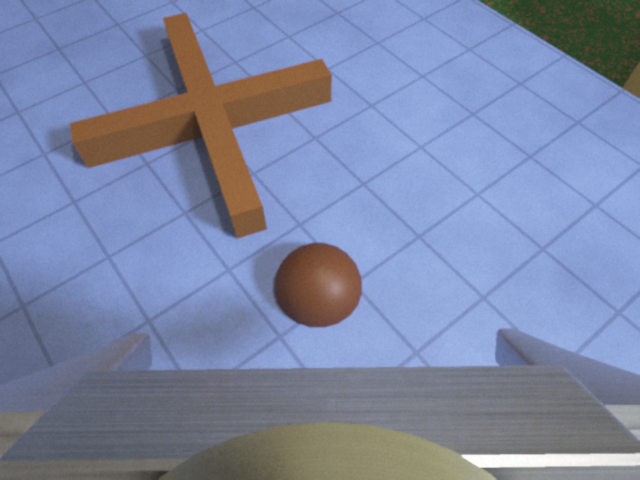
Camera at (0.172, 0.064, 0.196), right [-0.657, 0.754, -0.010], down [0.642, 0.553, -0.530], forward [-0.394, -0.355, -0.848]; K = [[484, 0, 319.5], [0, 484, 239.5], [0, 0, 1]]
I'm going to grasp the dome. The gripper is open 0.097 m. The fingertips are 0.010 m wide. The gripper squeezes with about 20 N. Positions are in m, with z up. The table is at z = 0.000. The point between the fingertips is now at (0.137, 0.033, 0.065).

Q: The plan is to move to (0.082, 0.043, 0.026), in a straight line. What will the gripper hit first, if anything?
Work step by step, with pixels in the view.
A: Path of the gripper's tip: (323, 346) to (435, 291)
Height above the table: 0.065 m to 0.026 m
Nothing is in the way.
Answer: Nothing

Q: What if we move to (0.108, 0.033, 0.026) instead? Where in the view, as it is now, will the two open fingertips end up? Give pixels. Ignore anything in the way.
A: (245, 326) and (505, 323)

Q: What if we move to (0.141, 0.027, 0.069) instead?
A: (122, 338) and (473, 333)

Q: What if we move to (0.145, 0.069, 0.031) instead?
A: (237, 477) and (552, 473)

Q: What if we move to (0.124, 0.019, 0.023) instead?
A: (189, 337) and (447, 334)

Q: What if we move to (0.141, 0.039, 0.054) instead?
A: (166, 381) and (496, 378)

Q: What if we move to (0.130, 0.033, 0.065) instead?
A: (172, 329) and (509, 325)
